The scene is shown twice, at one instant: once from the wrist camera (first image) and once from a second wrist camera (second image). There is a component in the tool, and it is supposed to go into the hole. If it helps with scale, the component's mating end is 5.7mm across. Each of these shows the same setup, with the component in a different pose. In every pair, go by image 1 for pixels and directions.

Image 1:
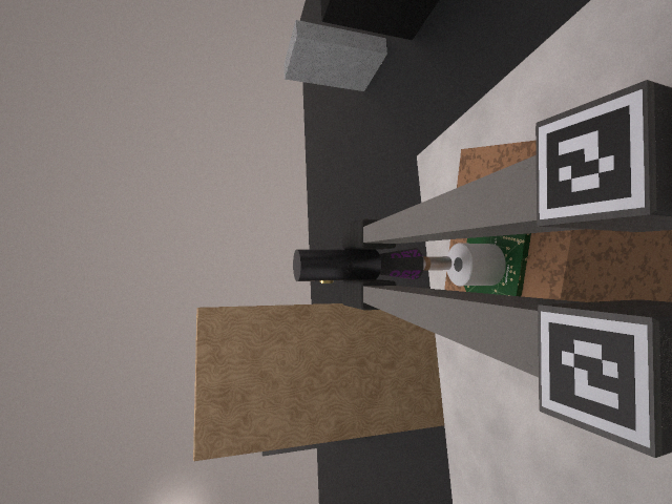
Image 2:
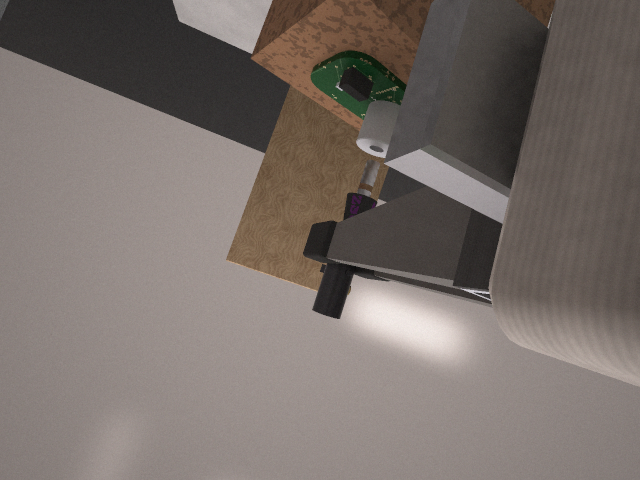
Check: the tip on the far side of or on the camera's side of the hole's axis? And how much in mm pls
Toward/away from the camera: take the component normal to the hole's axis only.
Camera's side, 2.7 mm
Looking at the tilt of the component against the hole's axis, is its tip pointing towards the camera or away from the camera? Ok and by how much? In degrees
Away, 2 deg
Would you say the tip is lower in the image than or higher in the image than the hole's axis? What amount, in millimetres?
Higher, 0.5 mm
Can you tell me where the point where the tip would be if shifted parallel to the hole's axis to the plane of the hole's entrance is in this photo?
(461, 263)
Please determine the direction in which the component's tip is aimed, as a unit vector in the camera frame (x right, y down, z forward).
[0.94, 0.00, 0.33]

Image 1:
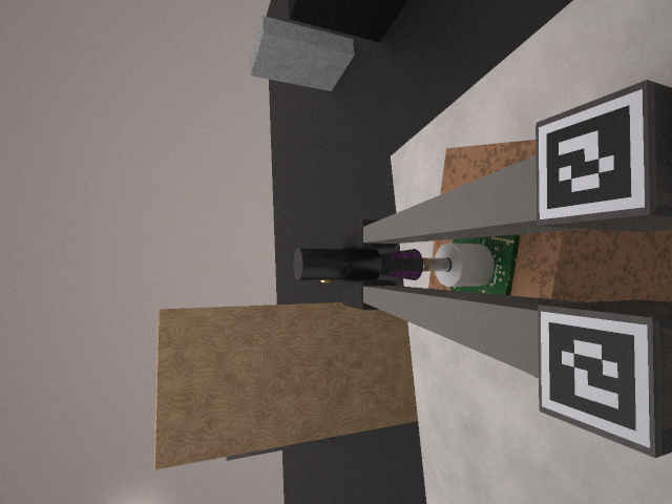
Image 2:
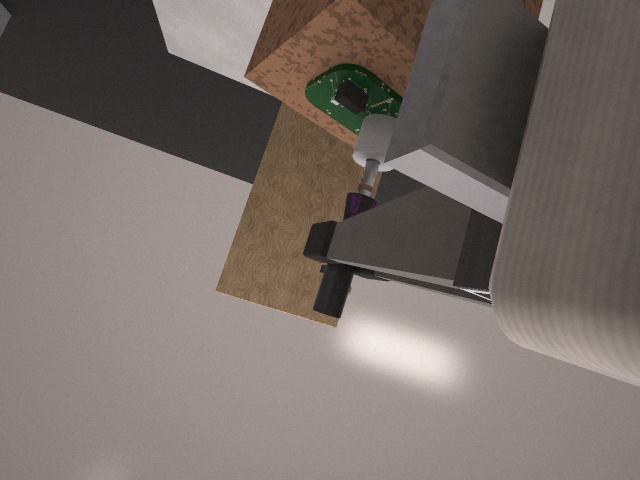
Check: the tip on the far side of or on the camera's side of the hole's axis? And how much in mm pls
Camera's side, 0.1 mm
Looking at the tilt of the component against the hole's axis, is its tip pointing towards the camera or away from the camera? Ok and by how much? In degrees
Towards, 1 deg
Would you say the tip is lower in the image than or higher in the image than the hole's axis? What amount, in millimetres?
0.0 mm
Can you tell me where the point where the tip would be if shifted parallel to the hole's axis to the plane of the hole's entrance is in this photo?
(447, 264)
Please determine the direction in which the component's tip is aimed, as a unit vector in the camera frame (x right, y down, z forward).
[0.93, 0.01, 0.37]

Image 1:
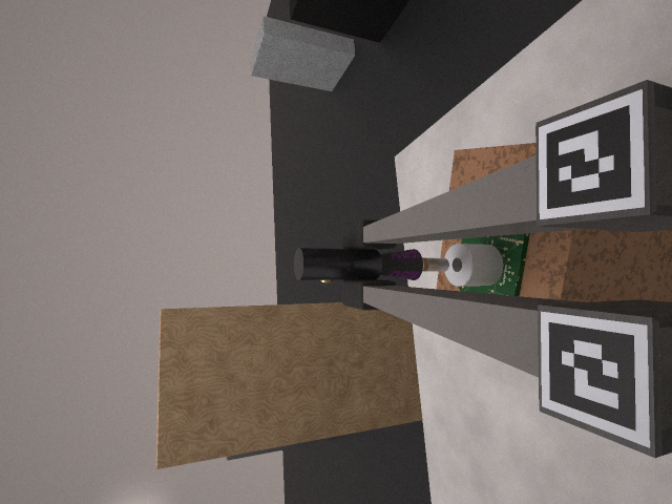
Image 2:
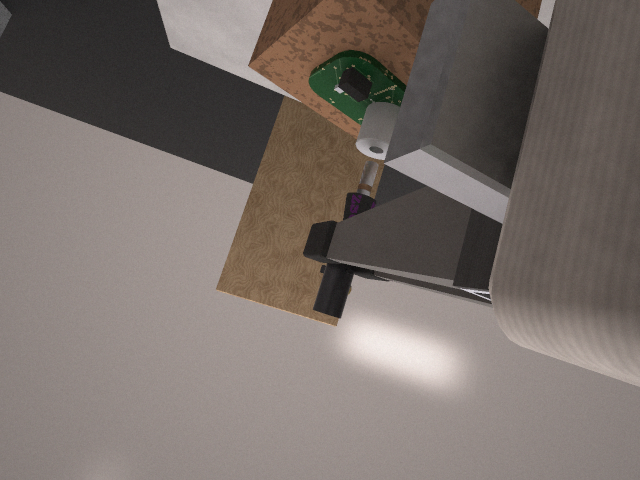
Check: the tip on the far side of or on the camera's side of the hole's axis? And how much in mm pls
0.0 mm
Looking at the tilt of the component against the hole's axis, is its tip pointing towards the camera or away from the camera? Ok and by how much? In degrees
0 deg
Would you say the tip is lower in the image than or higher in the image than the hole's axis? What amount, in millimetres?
0.0 mm
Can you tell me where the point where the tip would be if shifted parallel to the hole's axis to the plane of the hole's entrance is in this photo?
(457, 264)
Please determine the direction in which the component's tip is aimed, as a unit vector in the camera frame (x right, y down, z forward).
[0.92, 0.02, 0.39]

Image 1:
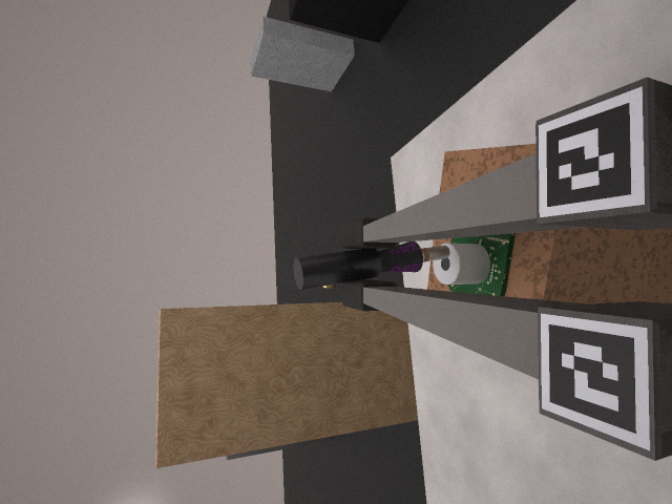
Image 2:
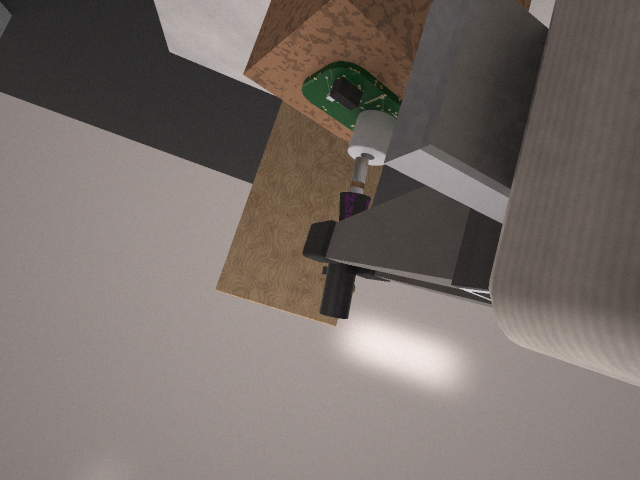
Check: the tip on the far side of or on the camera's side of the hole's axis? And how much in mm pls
Camera's side, 6.5 mm
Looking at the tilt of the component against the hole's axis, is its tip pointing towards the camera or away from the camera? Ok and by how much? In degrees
Towards, 1 deg
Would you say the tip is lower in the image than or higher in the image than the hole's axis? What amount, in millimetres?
Higher, 5.2 mm
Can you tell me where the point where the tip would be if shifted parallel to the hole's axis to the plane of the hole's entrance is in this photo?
(455, 252)
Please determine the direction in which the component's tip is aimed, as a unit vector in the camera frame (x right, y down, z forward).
[0.92, -0.12, 0.37]

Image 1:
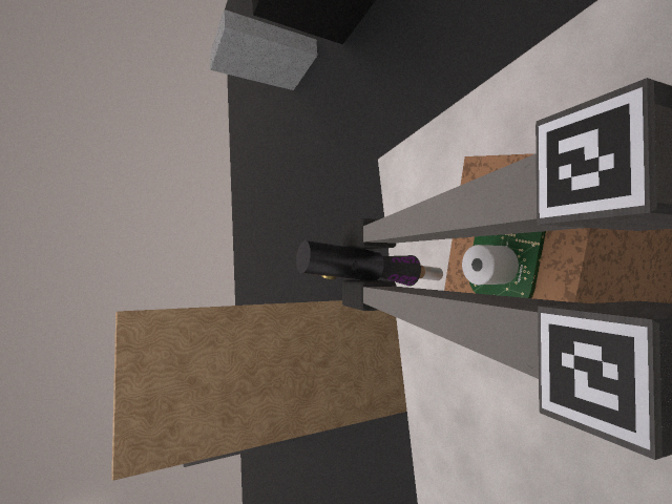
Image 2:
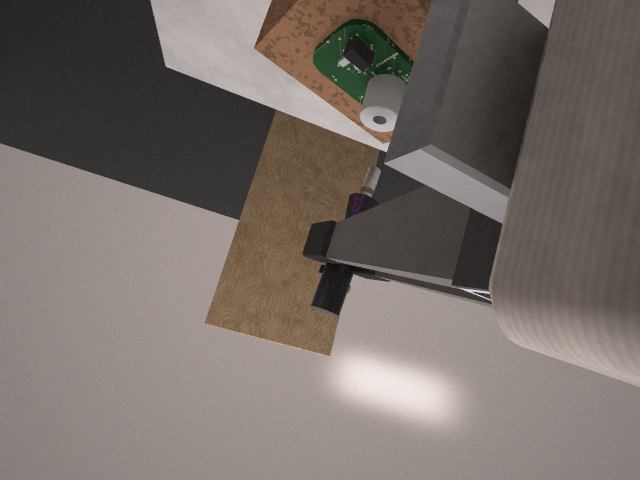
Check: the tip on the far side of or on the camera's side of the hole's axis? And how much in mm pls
Far side, 1.6 mm
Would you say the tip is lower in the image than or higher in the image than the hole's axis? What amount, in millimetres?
Lower, 4.2 mm
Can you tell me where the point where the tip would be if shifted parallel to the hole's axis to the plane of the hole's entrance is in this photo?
(474, 273)
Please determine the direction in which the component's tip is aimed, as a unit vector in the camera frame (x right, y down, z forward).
[0.87, 0.12, 0.48]
